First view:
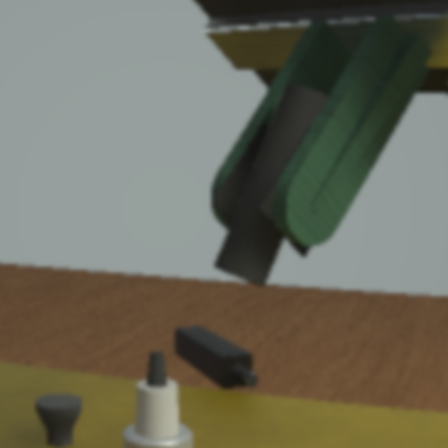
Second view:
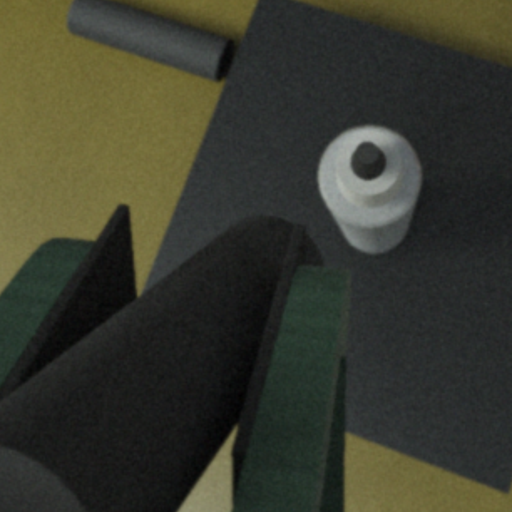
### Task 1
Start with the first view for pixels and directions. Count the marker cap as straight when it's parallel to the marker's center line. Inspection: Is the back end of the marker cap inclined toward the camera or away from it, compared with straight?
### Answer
The back end is inclined 8° away from the camera.
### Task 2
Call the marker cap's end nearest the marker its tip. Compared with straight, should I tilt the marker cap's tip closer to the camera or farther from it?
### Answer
Farther from the camera.
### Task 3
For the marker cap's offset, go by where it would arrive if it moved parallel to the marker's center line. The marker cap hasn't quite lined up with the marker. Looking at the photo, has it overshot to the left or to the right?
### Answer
It has overshot to the right.
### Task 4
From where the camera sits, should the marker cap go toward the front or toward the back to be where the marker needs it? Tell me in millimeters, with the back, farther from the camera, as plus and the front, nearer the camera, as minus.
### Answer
-4.9 mm
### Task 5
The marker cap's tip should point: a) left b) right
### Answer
b
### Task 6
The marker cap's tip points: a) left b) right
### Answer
a
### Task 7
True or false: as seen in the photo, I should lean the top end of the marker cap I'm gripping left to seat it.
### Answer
True
